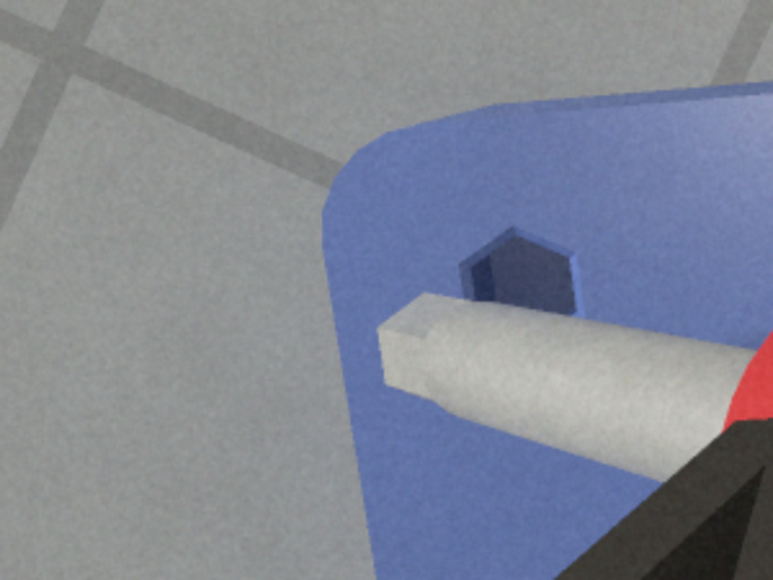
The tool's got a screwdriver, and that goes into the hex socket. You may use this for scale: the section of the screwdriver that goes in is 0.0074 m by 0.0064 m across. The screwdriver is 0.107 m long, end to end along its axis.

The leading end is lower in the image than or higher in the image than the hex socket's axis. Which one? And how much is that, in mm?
2 mm lower
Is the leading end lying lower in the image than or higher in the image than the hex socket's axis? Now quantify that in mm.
2 mm lower
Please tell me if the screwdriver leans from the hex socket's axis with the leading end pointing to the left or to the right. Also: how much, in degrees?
28° left
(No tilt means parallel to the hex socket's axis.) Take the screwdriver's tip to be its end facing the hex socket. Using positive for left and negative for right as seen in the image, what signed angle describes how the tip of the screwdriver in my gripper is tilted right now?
28°
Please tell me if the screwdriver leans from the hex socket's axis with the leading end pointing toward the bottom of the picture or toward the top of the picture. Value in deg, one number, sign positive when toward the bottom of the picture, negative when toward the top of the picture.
3
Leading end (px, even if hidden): (429, 347)
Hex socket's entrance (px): (522, 290)
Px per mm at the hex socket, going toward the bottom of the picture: 14.2
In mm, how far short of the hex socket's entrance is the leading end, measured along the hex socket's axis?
Unclear from nearly end-on: probably 1 to 18 mm. A side view would help.
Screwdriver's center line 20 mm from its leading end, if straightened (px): (361, 403)
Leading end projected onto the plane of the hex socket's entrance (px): (456, 325)
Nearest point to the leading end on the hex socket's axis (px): (500, 310)
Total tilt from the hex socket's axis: 28°
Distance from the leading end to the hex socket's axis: 5 mm
